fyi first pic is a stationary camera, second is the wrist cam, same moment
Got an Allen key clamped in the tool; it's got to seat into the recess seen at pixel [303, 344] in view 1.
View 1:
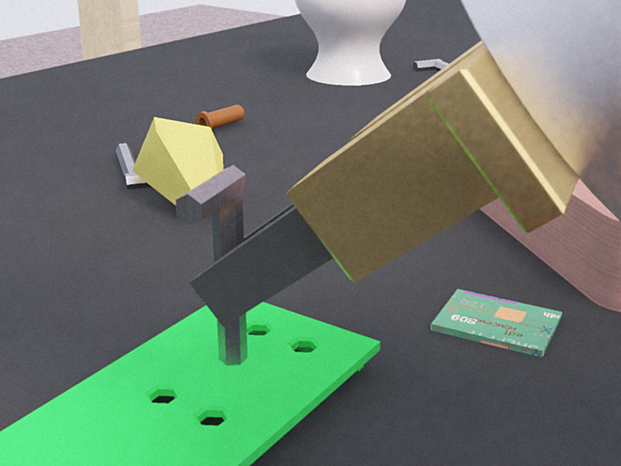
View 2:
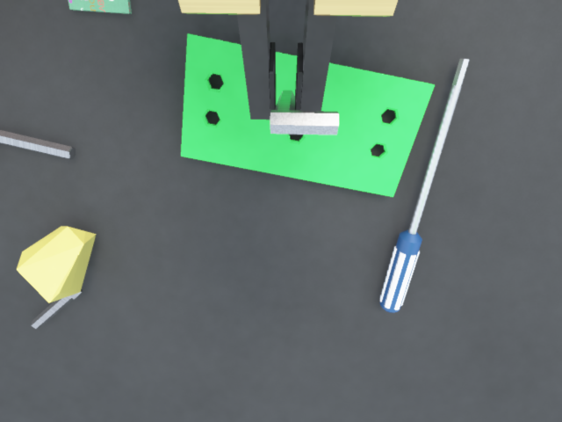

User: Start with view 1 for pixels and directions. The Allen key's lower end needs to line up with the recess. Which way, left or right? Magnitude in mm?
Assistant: 17.1 mm right

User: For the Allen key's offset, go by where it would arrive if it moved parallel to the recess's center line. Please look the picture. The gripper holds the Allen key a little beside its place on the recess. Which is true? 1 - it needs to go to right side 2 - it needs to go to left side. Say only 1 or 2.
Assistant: 1

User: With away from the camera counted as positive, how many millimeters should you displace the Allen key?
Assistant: 25.2 mm

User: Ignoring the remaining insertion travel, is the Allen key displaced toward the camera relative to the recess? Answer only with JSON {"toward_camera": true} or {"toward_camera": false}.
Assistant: {"toward_camera": true}

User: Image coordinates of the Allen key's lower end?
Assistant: (233,359)

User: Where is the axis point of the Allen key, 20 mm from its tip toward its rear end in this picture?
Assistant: (230,281)

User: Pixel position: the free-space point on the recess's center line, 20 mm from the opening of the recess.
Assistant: (303,275)

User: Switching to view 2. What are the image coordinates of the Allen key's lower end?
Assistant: (287,97)

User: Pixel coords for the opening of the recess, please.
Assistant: (215,82)

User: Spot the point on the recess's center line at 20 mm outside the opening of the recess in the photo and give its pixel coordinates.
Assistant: (203,88)

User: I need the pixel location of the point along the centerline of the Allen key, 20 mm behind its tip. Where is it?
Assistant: (285,107)

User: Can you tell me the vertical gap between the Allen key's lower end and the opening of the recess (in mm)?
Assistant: 11.8

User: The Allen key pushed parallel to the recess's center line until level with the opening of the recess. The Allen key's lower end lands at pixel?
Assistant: (288,93)

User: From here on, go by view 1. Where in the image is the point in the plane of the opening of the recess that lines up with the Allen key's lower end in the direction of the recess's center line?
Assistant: (235,403)
